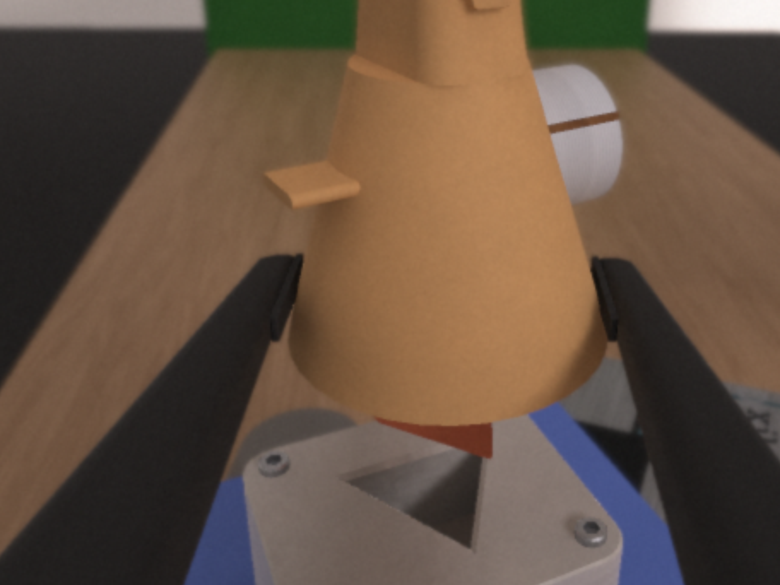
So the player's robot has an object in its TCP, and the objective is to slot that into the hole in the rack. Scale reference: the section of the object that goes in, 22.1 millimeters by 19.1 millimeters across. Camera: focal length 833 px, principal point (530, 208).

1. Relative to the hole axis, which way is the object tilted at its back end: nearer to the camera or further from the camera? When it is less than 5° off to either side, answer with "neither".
neither

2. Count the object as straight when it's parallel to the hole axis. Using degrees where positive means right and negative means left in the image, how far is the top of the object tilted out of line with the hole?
-2.1°

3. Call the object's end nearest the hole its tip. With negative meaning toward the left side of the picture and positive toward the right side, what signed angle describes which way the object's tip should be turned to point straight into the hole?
-2.1°

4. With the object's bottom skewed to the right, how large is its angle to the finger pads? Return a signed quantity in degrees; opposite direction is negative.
2.2

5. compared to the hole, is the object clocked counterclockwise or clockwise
counterclockwise

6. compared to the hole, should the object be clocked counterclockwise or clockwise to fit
clockwise

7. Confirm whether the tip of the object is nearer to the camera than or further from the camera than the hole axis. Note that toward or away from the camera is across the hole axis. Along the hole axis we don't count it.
nearer

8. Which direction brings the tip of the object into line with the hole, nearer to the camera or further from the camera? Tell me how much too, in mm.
1.9 mm further

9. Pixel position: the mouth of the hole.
(434, 482)

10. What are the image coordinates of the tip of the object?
(451, 419)

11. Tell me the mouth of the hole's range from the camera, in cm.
15.5 cm

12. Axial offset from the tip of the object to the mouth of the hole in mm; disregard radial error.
15.0 mm

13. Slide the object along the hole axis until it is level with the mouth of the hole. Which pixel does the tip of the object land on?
(451, 489)

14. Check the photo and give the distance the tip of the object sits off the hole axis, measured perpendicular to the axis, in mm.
3.6
